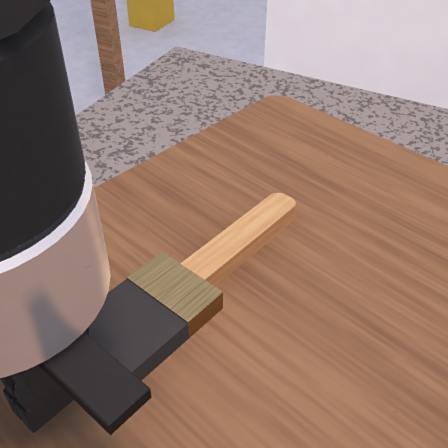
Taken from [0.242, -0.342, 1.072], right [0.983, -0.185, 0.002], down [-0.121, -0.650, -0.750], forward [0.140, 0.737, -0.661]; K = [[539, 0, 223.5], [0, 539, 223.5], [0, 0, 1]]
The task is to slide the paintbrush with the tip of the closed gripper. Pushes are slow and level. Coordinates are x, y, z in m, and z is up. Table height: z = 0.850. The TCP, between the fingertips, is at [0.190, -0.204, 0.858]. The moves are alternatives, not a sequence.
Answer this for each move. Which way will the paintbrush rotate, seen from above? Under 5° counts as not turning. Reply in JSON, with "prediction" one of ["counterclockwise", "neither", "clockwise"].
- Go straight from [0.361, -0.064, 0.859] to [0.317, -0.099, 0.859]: {"prediction": "neither"}
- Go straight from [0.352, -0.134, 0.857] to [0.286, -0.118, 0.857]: {"prediction": "counterclockwise"}
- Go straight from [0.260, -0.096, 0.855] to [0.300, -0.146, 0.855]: {"prediction": "clockwise"}
